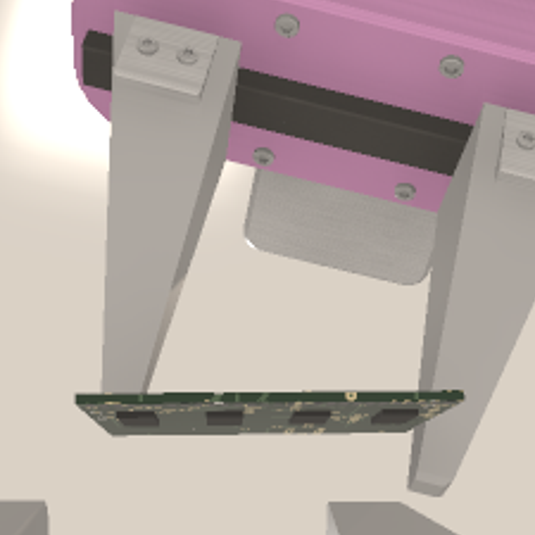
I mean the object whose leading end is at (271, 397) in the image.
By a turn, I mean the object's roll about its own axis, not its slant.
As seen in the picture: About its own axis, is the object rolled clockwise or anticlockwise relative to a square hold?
anticlockwise
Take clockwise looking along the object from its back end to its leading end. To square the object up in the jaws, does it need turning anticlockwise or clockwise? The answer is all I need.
anticlockwise
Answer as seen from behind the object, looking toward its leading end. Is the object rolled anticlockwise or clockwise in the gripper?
clockwise
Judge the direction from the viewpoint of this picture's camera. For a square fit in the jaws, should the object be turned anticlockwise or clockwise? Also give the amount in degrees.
clockwise, 14 degrees
